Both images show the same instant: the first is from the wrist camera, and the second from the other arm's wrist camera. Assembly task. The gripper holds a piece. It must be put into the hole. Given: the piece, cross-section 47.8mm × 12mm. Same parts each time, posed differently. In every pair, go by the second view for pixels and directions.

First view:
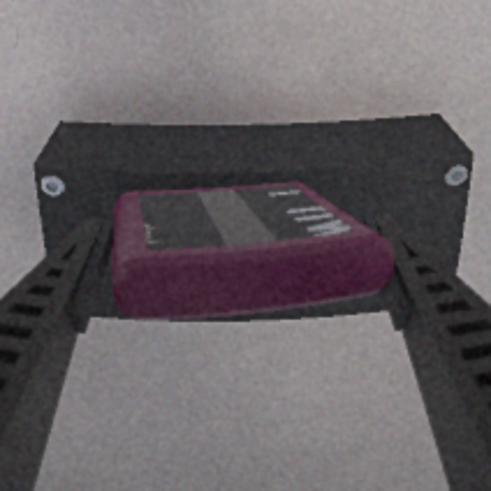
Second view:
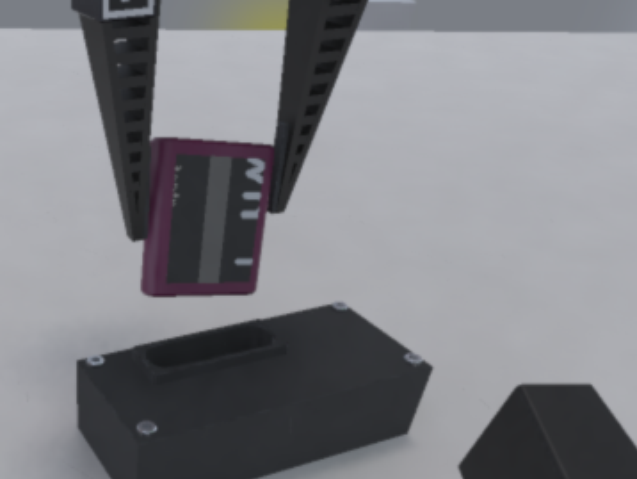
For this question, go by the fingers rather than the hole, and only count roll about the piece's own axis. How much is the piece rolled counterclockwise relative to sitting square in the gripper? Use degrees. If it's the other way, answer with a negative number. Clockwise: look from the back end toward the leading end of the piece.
2

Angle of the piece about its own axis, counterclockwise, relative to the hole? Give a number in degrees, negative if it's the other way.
0

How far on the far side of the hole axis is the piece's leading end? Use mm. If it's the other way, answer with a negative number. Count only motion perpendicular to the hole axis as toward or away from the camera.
13

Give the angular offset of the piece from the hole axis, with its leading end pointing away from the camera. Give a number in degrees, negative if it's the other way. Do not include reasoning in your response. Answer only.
-19

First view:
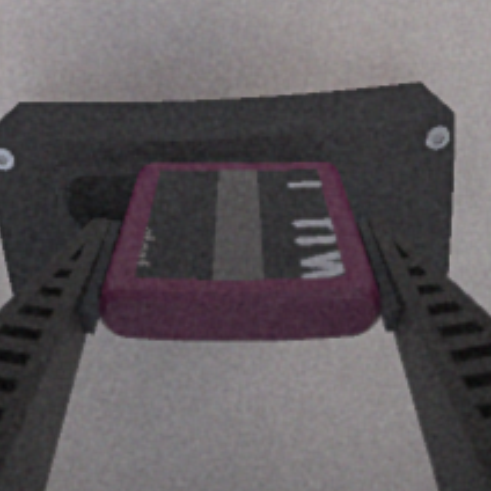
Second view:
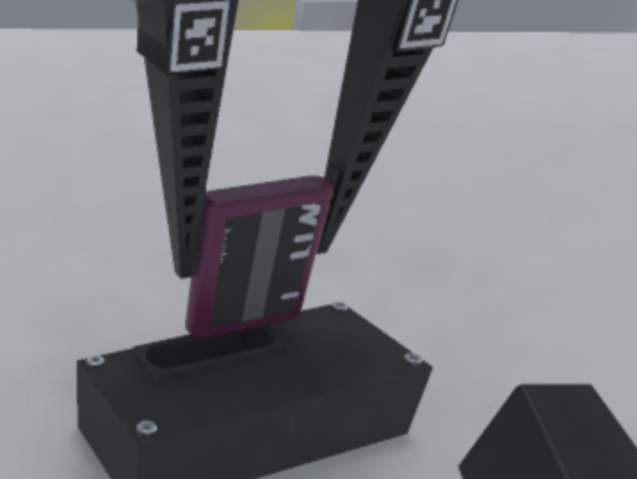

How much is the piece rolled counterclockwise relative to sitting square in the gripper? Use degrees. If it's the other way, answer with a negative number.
0

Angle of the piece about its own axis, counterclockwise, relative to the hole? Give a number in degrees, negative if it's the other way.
-3

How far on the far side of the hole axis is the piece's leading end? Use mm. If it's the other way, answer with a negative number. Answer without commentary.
15

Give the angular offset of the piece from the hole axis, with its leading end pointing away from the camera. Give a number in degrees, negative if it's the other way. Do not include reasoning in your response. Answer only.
4

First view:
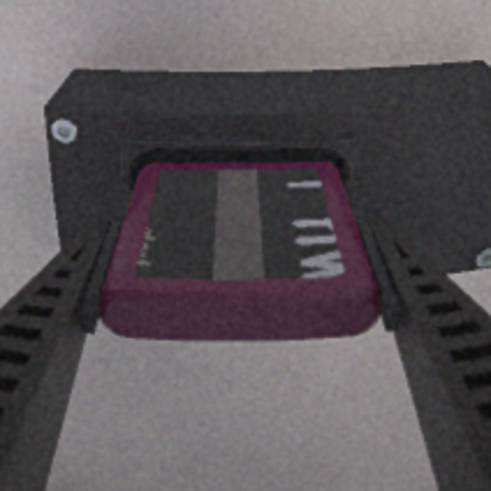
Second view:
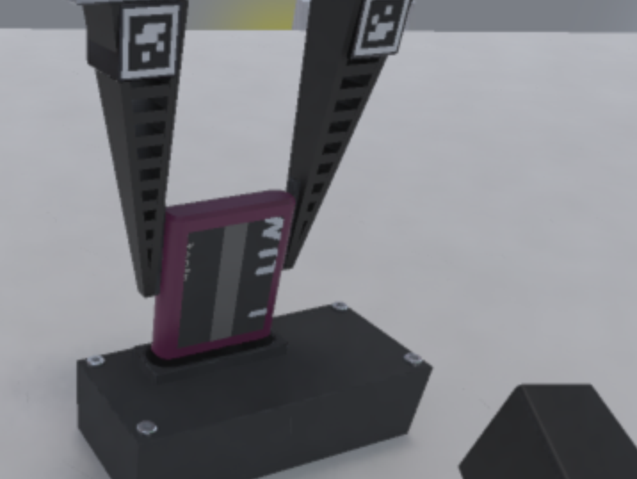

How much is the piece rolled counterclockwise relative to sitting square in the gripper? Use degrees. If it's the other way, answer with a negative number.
0

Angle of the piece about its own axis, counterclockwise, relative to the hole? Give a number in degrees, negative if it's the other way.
0

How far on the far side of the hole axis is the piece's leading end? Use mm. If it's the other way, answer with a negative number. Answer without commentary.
0

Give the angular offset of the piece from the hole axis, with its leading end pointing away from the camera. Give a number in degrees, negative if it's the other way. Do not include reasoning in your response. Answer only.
0

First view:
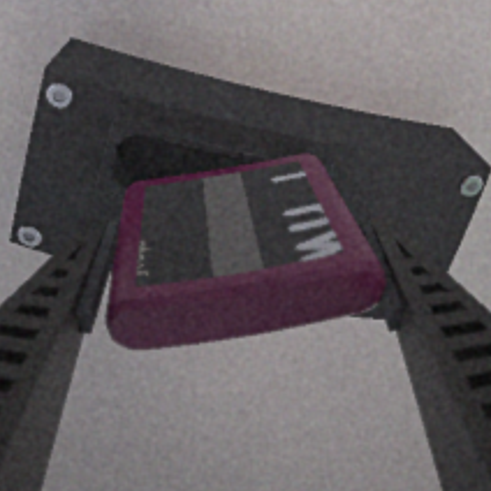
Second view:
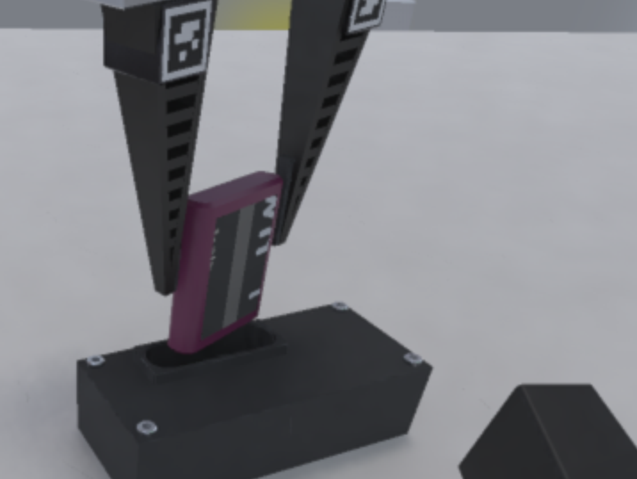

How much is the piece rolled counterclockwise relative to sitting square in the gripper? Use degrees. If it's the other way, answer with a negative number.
8

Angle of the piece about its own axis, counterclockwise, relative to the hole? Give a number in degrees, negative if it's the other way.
24

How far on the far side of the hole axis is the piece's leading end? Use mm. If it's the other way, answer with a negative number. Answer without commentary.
2

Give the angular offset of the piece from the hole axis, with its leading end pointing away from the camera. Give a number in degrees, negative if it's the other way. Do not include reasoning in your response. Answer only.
-3

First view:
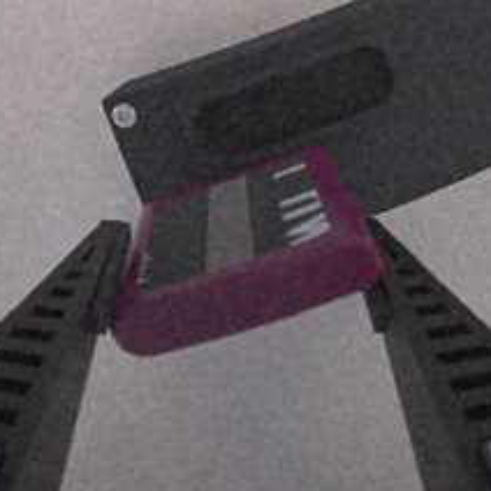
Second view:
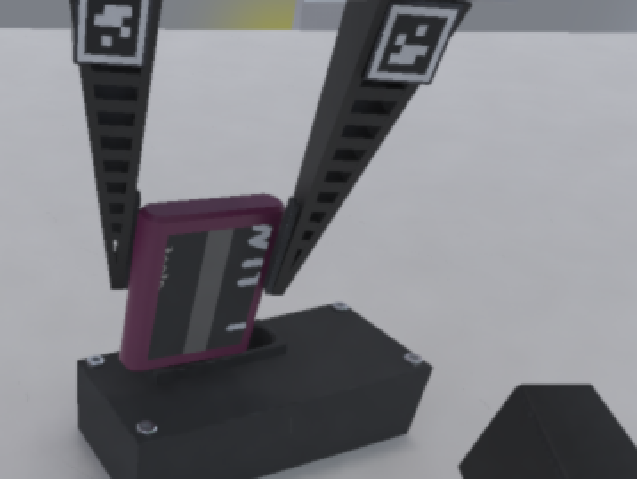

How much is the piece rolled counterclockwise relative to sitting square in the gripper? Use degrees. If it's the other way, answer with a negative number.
20

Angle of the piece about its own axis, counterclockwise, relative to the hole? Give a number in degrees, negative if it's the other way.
1

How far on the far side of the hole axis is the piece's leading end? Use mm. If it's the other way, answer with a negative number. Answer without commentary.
-23

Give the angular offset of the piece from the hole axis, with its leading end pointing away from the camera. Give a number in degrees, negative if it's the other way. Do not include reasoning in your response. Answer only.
1

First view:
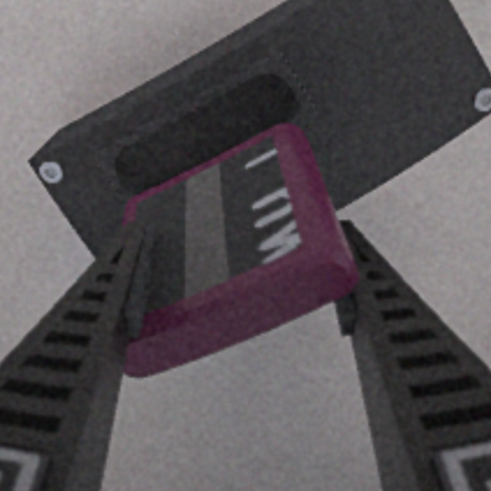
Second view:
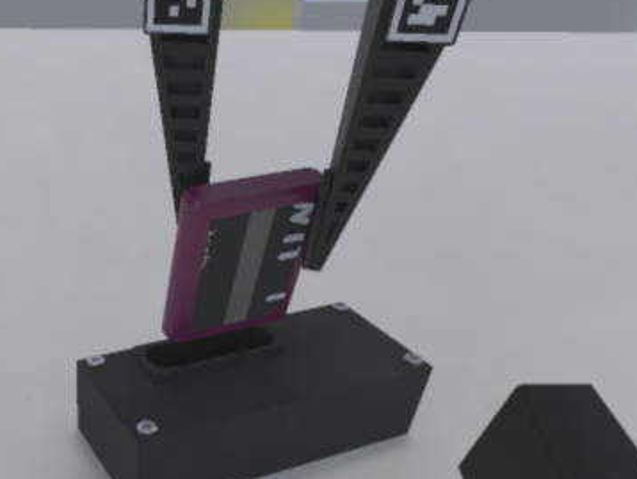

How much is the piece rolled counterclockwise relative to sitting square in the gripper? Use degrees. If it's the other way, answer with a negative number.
29

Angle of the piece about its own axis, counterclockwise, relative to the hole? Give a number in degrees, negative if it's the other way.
-1

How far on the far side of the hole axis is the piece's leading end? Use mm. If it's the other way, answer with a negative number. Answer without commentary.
-6

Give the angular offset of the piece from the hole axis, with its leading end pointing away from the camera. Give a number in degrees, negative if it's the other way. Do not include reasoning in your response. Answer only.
9
